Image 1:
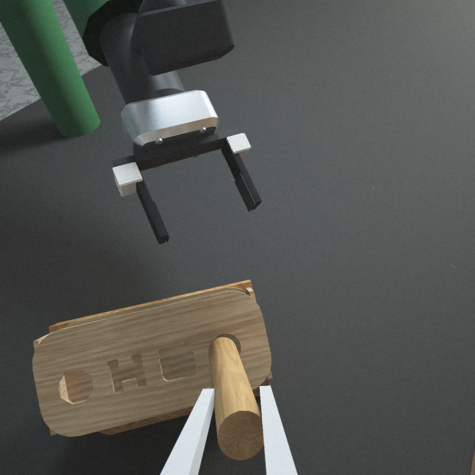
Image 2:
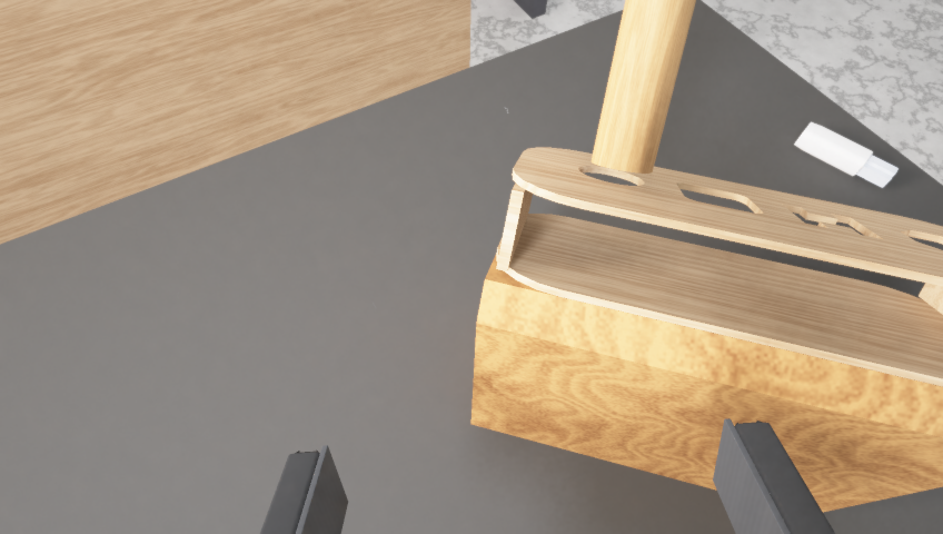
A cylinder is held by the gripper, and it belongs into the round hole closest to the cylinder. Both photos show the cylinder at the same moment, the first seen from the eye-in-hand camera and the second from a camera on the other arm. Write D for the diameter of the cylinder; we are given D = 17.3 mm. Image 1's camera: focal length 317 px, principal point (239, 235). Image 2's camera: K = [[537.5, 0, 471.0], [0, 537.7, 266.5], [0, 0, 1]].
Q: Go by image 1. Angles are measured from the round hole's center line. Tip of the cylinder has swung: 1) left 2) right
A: 1
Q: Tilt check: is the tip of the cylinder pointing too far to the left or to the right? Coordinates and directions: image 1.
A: left
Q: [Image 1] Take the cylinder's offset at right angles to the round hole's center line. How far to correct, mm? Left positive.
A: -2.1 mm
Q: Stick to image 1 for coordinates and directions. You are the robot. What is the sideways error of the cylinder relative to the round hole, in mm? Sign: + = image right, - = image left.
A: -2.1 mm
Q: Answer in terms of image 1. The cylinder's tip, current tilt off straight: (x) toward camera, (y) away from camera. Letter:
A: x
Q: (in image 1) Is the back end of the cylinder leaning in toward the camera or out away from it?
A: away
